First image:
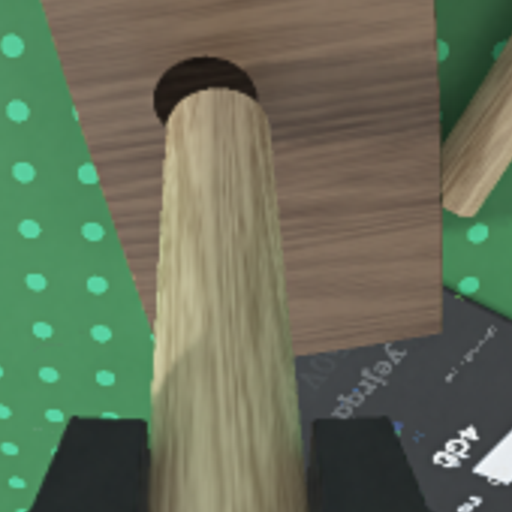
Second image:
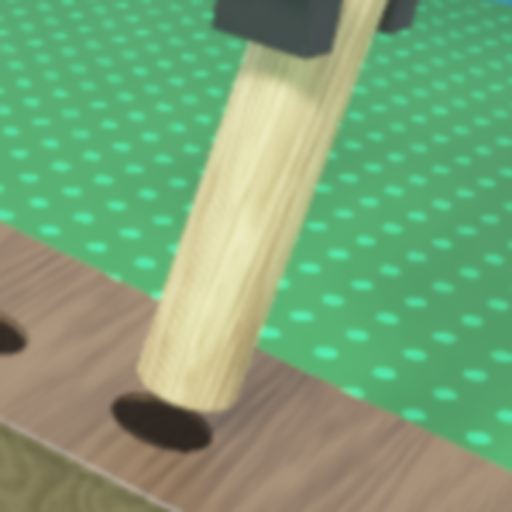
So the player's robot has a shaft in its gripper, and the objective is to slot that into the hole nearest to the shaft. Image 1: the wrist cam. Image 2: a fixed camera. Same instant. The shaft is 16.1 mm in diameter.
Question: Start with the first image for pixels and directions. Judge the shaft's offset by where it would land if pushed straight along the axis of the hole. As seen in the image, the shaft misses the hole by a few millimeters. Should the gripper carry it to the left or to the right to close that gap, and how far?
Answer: To the left, 2 mm
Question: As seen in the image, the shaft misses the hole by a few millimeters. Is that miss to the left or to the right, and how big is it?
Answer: To the right, 2 mm
